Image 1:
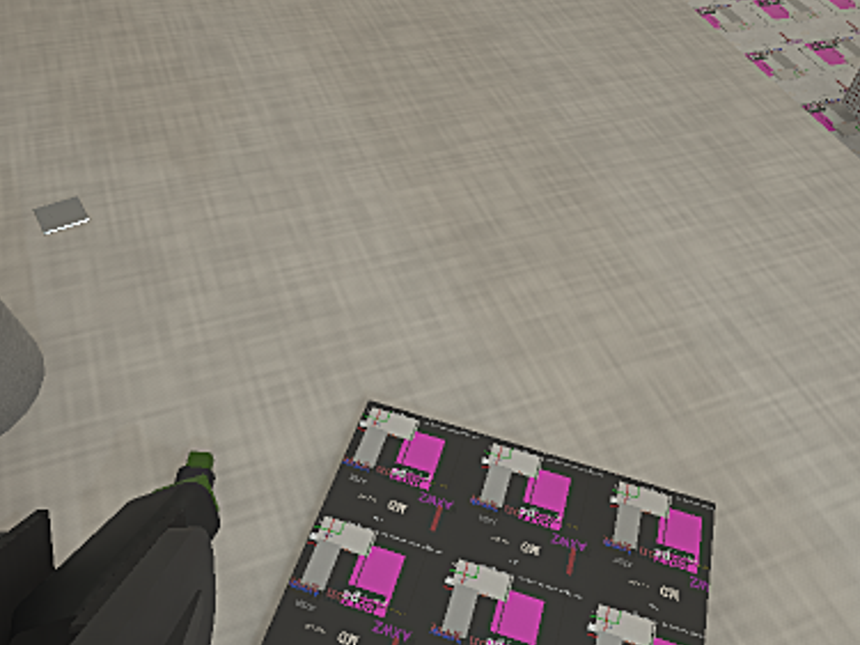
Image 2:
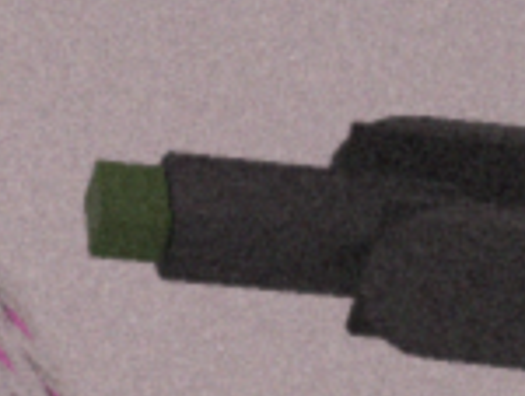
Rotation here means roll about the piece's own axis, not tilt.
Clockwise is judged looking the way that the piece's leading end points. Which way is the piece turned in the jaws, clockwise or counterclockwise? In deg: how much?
Counterclockwise, 17°
